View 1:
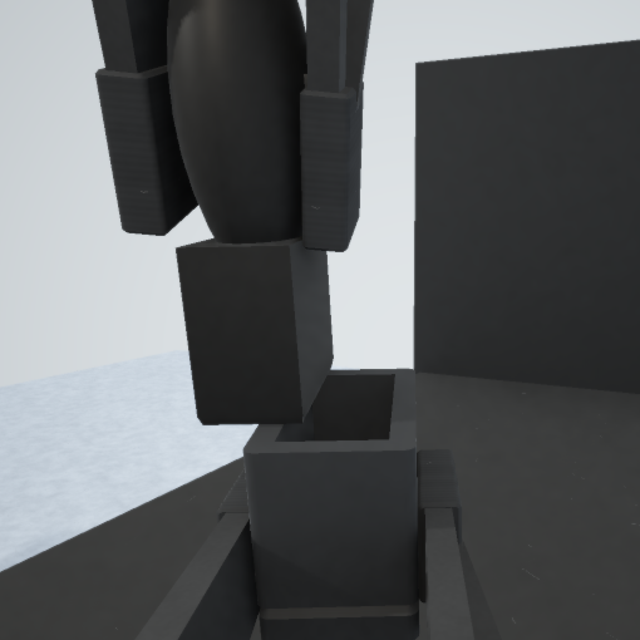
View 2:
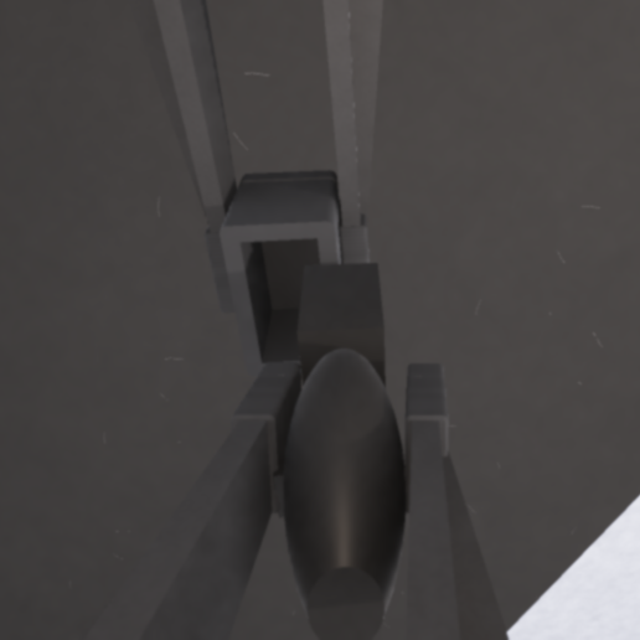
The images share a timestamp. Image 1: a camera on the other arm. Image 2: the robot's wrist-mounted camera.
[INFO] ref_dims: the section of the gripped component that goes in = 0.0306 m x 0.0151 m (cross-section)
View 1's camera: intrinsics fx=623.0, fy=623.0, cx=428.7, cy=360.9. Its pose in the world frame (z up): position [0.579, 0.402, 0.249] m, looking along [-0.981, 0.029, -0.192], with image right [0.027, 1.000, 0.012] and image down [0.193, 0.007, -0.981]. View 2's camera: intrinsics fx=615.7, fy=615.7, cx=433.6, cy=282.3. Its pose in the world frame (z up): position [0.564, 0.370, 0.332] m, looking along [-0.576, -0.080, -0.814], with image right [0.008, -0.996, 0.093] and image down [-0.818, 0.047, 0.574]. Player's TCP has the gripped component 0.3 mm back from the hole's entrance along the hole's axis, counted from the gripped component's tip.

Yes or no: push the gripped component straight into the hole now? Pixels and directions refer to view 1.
No. Shift the gripped component 10.8 mm to the right and 7.2 mm toward the viewer. Then push it straight in.
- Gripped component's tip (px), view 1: (275, 392)
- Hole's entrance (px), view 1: (343, 402)
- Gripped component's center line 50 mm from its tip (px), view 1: (246, 65)
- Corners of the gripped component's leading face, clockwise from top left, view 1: (255, 368), (331, 366), (302, 423), (202, 425)
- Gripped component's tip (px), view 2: (345, 321)
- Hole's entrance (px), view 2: (288, 304)
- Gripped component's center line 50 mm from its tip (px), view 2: (345, 502)
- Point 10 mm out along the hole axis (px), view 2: (284, 330)
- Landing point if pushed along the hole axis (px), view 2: (345, 320)
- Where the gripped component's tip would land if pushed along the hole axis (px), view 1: (276, 393)
